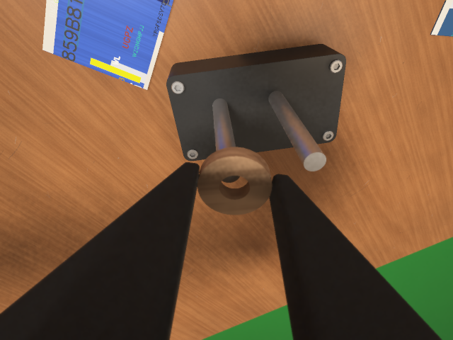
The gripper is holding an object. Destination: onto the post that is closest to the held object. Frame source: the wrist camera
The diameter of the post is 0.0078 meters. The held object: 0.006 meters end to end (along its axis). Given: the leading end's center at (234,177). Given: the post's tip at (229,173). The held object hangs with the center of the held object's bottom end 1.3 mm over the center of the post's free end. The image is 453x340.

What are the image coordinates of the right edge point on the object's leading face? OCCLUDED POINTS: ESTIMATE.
(270,173)
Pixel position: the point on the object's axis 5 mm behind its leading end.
(234,186)
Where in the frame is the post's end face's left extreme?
(218,175)
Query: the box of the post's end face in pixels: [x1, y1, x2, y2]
[217, 164, 240, 182]
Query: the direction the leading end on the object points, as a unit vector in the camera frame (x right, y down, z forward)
[0.01, -0.56, 0.83]
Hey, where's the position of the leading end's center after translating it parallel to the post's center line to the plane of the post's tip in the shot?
(234,174)
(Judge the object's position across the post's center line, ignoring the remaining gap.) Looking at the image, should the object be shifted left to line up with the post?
Yes
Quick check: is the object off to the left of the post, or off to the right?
It's off to the right.
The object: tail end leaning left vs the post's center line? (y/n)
yes
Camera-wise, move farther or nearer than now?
Nearer
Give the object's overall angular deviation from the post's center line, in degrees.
6
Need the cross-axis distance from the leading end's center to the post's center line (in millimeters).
1.7
